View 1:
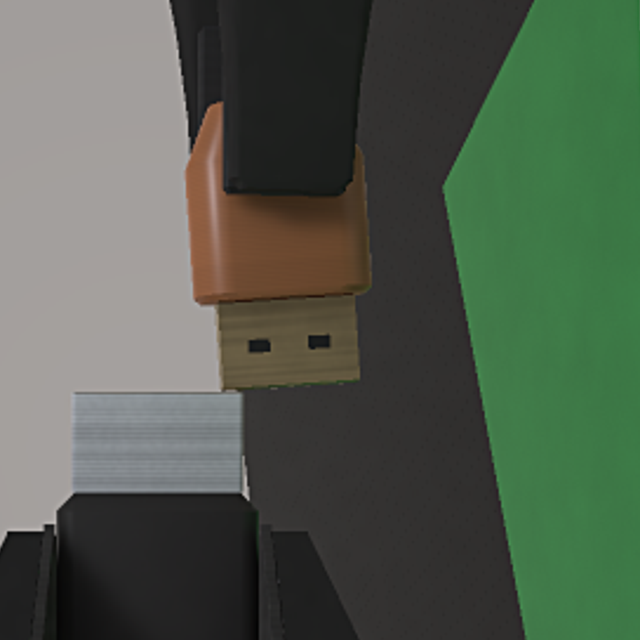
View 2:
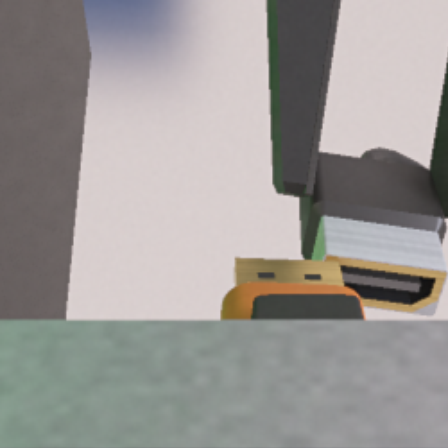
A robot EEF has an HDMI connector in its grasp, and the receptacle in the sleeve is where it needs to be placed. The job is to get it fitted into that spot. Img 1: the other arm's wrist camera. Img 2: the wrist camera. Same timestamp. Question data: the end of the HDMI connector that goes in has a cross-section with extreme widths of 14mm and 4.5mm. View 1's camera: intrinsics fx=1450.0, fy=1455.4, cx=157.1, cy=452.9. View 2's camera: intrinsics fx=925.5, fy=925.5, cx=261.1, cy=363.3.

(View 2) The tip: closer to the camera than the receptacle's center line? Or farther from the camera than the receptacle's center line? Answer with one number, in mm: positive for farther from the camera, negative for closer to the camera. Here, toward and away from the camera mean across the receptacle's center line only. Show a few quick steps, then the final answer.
View 2: tip at x=285, y=272, receptacle at x=380, y=285
View 1: tip at x=288, y=386, receptacle at x=157, y=393
Let g be the gap along the axis, d the offset away from view 2's camera, and s the offset to the right in view 2
s ≈ -12.8 mm
In view 2 it looks -4.0 mm out along the axis: 0.57 g + 0.82 d + 0.07 s = -4.0
In view 1 it looks 0.6 mm out along the axis: 1.0 g - 0.01 d = 0.6
Solving: g = 0.6 mm, d = -4.2 mm
Answer: -4.2
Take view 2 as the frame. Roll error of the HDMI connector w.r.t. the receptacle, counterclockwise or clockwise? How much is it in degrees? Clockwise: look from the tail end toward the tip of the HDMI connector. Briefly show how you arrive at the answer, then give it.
Across its tip, its midline runs from x=233, y=270 to x=336, y=274
Matched to the receptacle, that would run from x=234, y=267 to x=335, y=277
So it's rolled about 4° counterclockwise
Answer: counterclockwise, 4 deg
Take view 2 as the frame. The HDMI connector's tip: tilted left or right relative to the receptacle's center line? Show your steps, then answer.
Tip at x=285, y=272
10 mm back along its center line: x=291, y=316
If it were straight, that would be at x=286, y=315
The difference has a component of 5.3 px right
At about 7.84 px/mm, that's 5.3 / 7.84 = 0.7 mm
Its tail end leans asin(0.7 / 10) = 4° that way, so its tip points left
Answer: left
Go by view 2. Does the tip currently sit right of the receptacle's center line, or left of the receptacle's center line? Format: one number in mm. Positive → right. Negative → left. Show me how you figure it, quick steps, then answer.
Tip at x=285, y=272, receptacle at x=380, y=285
Gap along the axis ≈ 0.6 mm
Pushed straight in, it lands at x=285, y=269
Its miss has a component of 93.5 px left
Scale that way ≈ 7.32 px/mm
Offset = 93.5 / 7.32 = 12.8 mm
Answer: -12.8
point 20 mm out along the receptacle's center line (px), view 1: x=157, y=197
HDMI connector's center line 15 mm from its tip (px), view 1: x=278, y=240
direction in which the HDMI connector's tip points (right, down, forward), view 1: [0.07, 1.00, 0.03]
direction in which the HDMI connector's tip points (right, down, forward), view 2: [-0.06, -0.64, 0.77]
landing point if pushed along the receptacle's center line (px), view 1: x=288, y=393
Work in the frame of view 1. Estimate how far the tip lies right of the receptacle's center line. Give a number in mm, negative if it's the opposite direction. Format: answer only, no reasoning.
+13.4
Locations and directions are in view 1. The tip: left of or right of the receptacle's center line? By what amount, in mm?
right, 13.4 mm
